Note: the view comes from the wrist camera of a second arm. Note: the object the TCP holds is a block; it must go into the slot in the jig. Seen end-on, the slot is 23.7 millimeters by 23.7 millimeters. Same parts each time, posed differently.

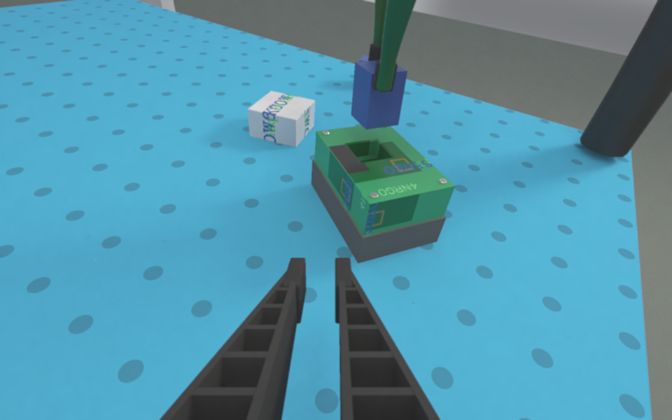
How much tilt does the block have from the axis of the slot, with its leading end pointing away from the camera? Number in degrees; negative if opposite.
-1

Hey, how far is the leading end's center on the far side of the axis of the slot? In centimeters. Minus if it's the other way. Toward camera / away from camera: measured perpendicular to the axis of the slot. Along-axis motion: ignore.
+0.3

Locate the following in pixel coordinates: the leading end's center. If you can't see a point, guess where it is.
x=374, y=119

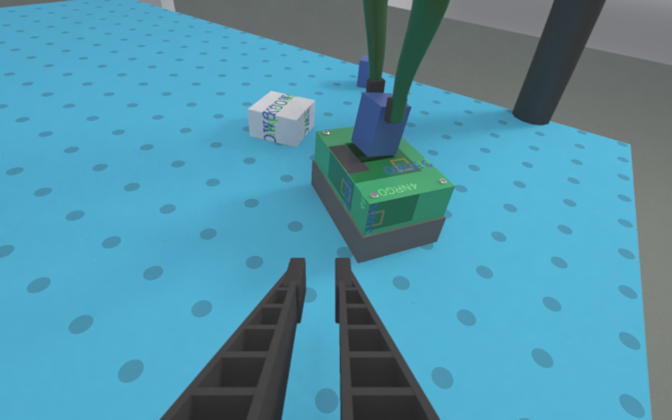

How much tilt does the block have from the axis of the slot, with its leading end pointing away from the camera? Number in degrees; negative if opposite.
-5

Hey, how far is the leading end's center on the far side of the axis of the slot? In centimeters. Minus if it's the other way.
+0.1

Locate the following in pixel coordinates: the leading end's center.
x=373, y=147

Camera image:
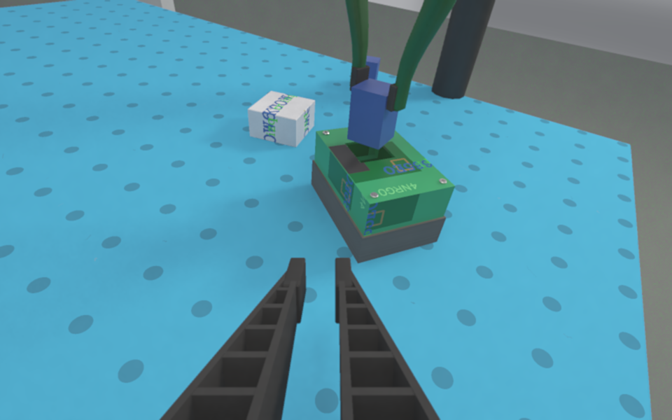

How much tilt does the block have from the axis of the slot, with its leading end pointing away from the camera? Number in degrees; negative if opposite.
-2

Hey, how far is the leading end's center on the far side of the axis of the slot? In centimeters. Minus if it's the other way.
-0.2

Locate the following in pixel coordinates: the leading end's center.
x=370, y=137
